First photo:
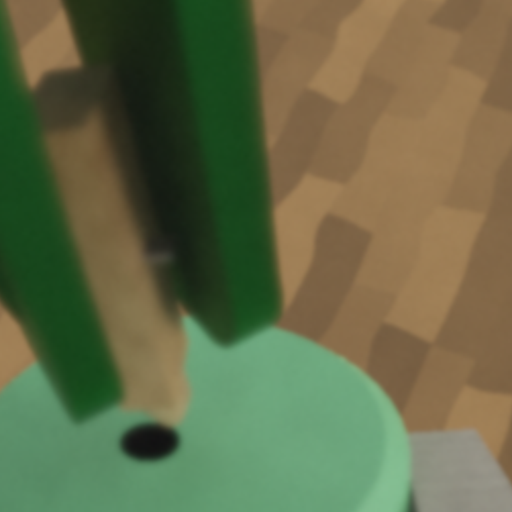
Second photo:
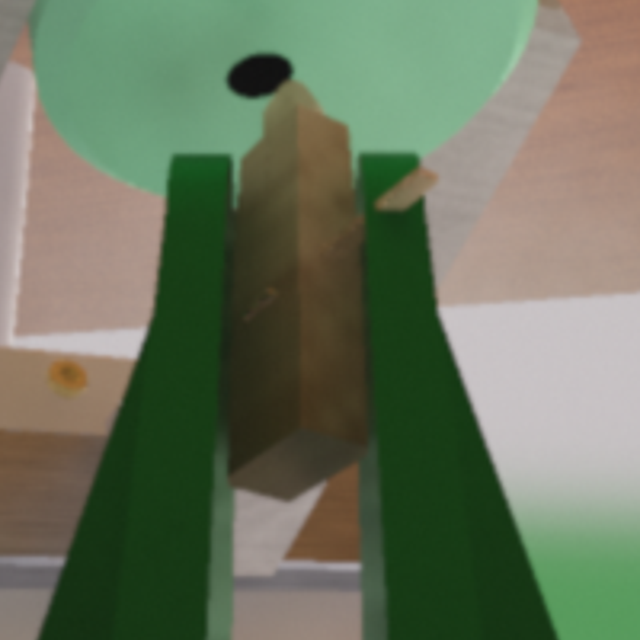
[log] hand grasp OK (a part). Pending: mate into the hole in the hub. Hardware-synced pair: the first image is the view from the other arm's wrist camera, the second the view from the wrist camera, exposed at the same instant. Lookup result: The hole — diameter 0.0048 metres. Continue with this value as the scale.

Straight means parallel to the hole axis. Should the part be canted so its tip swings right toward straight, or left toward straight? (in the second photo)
Left

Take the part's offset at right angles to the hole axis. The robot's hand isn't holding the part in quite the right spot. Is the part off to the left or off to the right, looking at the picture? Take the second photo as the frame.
It's off to the right.

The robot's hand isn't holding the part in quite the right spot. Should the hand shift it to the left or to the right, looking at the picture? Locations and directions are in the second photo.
It should shift it to the left.

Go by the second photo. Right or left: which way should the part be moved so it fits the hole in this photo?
left
